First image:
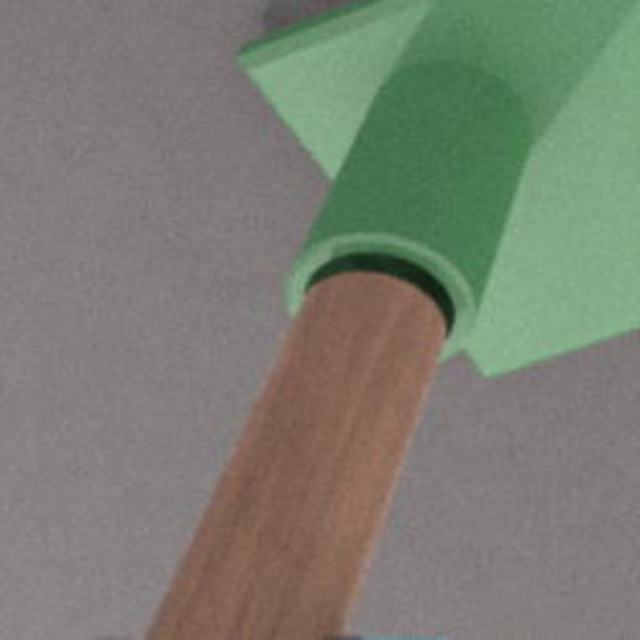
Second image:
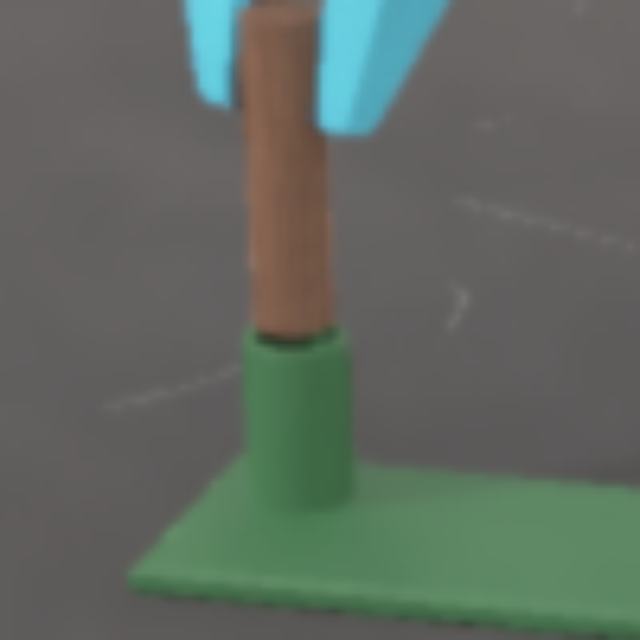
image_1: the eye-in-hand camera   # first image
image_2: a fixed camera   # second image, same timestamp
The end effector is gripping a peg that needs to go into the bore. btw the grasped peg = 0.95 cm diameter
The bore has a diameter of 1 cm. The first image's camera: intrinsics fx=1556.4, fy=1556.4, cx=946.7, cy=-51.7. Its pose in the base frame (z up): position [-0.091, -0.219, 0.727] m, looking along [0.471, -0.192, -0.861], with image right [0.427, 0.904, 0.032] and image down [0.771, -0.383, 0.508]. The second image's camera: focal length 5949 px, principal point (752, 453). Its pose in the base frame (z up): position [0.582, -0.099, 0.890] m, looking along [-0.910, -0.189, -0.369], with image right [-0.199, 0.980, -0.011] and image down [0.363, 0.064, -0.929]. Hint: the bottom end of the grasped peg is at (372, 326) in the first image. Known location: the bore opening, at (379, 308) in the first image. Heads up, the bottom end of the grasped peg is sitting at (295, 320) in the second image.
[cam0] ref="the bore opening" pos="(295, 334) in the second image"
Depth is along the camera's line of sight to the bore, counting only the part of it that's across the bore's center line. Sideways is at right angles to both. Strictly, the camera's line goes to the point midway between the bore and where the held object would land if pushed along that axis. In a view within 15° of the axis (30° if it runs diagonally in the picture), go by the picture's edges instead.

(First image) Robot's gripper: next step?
It's lined up and straight, so guide it straight in.
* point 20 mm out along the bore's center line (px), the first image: (278, 562)
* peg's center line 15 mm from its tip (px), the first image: (296, 513)
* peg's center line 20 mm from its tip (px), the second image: (287, 156)
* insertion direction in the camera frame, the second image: [0.01, 0.93, 0.37]
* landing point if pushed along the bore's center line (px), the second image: (295, 334)
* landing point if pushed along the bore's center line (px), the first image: (379, 308)
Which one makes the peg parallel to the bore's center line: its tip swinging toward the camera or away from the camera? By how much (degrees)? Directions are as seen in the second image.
0 deg
